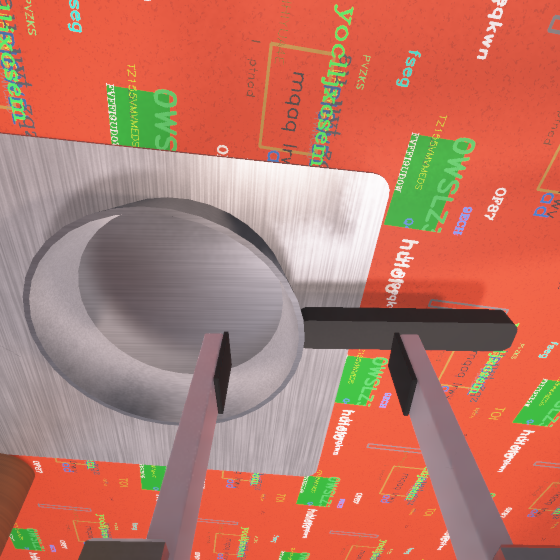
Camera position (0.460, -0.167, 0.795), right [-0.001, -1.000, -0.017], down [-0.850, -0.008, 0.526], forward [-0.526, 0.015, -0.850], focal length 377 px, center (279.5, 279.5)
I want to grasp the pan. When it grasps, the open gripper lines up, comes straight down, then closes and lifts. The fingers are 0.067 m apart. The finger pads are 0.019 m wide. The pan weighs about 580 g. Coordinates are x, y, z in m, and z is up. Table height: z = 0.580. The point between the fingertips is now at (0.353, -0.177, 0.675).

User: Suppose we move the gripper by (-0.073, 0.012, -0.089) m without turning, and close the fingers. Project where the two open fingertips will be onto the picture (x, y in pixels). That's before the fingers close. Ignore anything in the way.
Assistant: (237, 340) and (329, 340)

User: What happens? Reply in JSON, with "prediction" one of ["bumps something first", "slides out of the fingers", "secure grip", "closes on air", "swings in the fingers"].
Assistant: {"prediction": "swings in the fingers"}

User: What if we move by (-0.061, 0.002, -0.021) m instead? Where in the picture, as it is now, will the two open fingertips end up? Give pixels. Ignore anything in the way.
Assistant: (239, 404) and (360, 405)

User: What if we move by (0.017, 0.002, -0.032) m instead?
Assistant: (231, 273) and (375, 274)

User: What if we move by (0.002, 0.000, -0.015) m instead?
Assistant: (234, 321) and (383, 322)

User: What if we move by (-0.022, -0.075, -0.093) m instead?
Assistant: (365, 277) and (468, 278)

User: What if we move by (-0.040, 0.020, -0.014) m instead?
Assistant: (200, 388) and (333, 390)

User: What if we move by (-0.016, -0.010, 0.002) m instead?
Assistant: (255, 379) and (409, 380)

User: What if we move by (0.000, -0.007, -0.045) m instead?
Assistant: (254, 289) and (384, 290)

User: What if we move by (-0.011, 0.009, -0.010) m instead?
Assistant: (215, 351) and (362, 352)
